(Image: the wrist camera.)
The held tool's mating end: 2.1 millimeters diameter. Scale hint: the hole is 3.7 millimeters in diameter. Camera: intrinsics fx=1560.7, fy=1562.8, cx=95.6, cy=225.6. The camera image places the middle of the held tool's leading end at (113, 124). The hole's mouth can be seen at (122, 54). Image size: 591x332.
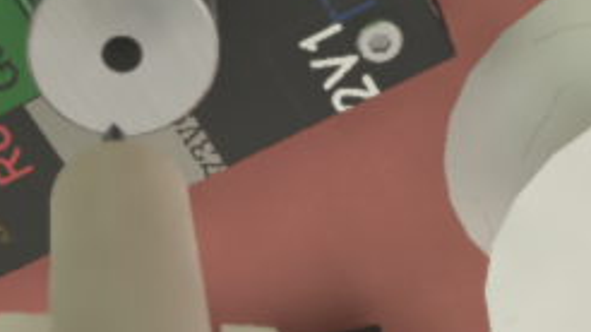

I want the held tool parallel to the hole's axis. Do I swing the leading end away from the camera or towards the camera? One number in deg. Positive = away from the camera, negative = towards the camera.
-5
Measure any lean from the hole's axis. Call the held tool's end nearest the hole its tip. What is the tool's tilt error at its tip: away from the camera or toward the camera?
The tip is off by 5° away from the camera.
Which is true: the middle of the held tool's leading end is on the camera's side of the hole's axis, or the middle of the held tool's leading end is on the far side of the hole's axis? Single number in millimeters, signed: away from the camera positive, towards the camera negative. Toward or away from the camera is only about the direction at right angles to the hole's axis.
3
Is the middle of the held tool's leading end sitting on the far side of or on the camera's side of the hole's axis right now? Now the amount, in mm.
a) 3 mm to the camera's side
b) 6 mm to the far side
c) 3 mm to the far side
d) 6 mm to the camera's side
c
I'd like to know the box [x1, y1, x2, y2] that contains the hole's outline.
[101, 35, 142, 72]
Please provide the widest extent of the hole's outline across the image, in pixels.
42 px
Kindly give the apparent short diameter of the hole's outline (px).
37 px
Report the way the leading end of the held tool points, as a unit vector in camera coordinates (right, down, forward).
[-0.02, -0.46, 0.89]
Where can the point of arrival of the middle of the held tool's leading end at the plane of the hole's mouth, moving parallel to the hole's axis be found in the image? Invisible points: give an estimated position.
(116, 81)
